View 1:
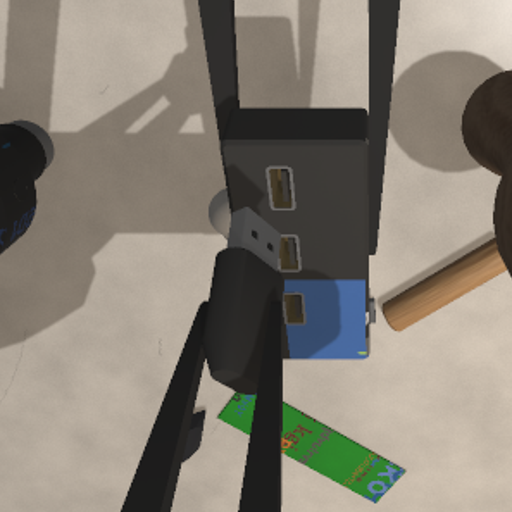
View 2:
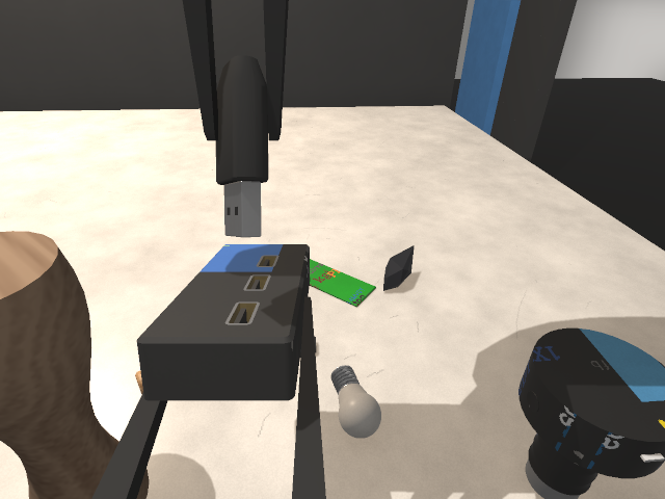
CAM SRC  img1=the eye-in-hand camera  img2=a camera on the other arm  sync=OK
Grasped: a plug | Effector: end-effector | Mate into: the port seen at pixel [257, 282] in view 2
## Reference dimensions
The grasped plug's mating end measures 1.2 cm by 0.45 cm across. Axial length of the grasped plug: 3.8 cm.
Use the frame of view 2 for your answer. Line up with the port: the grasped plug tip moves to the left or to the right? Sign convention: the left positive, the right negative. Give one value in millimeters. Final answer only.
-3
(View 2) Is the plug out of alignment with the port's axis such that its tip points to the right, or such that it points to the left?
Left
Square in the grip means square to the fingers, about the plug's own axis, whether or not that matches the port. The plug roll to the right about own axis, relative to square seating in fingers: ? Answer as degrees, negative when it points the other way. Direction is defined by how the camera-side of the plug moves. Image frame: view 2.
32
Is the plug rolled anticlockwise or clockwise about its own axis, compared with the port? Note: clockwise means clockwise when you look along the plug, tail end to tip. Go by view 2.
Anticlockwise
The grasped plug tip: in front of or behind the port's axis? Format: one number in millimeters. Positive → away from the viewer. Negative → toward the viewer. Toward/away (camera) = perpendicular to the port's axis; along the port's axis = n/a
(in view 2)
-30
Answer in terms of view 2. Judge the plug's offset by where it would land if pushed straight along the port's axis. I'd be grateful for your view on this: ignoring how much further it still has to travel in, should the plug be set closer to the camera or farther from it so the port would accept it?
farther
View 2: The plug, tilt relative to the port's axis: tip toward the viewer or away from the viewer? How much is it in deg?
Toward, 11°
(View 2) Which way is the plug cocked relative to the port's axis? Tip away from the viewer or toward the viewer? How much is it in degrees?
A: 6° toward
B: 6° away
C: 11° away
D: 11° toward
D
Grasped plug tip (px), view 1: (257, 223)
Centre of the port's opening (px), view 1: (288, 253)
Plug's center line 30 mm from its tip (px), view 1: (241, 344)
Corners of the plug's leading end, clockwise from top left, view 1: (231, 212), (247, 205), (281, 234), (266, 240)
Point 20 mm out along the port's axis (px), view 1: (280, 307)
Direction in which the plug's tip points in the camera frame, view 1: [-0.01, -0.79, 0.61]
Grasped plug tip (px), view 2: (242, 236)
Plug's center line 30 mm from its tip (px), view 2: (240, 101)
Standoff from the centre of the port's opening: 22 mm
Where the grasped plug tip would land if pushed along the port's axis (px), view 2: (247, 325)
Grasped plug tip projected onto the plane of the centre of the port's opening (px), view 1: (268, 165)
